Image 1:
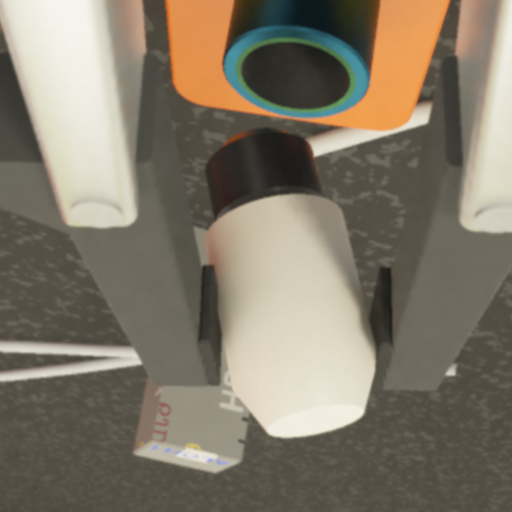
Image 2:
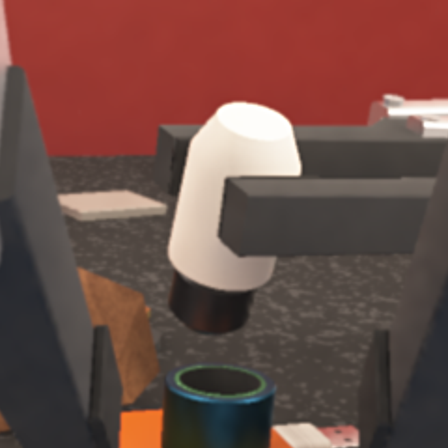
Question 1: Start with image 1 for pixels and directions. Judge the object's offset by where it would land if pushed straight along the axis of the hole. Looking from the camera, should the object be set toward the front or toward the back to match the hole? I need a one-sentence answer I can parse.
It should be set toward the front.
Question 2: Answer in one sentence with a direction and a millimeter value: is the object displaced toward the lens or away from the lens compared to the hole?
It is displaced 3 mm away from the lens.
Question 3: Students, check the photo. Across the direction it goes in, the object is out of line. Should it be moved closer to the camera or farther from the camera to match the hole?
Closer
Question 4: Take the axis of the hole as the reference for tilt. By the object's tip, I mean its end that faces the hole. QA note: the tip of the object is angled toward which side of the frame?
Left
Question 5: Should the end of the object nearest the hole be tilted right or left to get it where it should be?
right
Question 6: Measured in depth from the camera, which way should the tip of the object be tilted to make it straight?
Toward the camera
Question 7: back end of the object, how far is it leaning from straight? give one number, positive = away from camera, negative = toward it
-2°
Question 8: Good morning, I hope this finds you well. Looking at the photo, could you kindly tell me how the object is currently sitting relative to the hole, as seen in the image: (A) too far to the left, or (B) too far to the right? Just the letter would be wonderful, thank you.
A
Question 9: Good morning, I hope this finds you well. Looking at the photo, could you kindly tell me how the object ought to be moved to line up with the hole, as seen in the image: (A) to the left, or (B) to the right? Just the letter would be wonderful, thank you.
B
